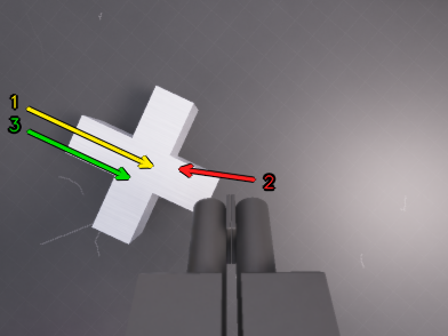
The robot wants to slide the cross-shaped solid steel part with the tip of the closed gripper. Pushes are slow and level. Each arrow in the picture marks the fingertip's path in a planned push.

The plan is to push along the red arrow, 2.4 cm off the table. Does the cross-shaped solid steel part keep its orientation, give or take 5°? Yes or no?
Yes

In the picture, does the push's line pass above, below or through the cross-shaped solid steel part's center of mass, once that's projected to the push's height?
Through it

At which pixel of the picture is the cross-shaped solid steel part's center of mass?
[148, 164]

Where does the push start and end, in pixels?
From [253, 179] to [181, 169]
